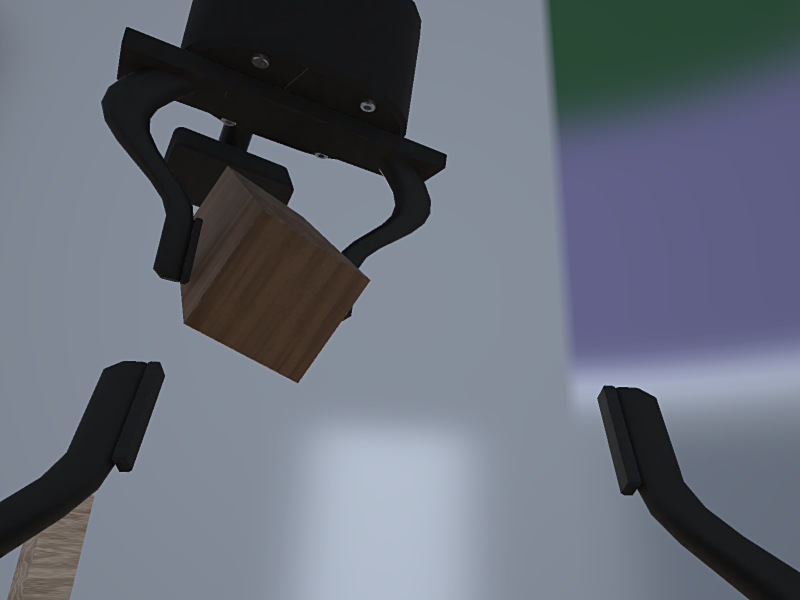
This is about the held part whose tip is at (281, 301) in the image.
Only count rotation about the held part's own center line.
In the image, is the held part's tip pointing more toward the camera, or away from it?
toward
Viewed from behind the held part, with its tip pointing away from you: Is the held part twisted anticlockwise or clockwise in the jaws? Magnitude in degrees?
17° anticlockwise
